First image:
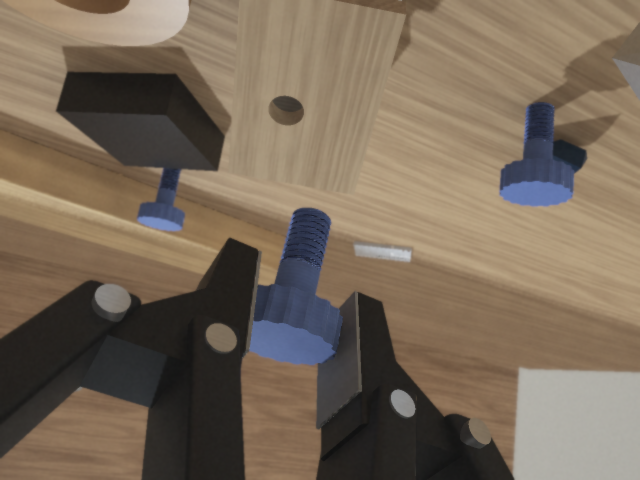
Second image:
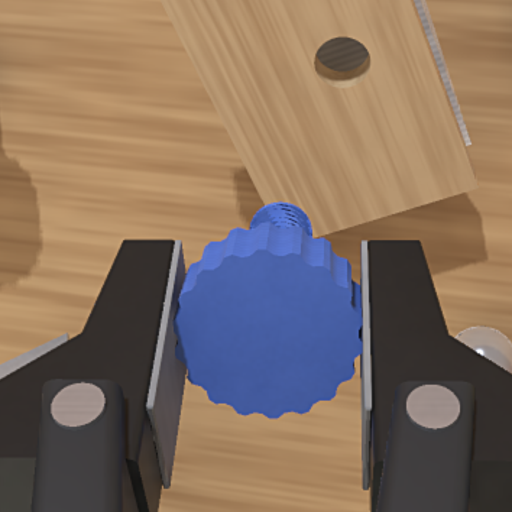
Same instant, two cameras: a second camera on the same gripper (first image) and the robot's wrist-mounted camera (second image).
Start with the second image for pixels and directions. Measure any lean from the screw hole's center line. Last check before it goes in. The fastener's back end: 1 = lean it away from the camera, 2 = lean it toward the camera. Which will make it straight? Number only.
1

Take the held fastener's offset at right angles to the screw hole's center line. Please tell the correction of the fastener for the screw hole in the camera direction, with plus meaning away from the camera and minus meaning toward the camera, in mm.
-5.7 mm

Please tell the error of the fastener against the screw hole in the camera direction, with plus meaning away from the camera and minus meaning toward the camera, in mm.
+5.7 mm

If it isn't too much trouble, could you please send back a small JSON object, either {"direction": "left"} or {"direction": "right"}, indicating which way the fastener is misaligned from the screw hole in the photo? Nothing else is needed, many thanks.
{"direction": "left"}

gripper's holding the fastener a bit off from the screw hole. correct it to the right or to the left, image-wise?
to the right

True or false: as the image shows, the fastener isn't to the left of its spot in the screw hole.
False
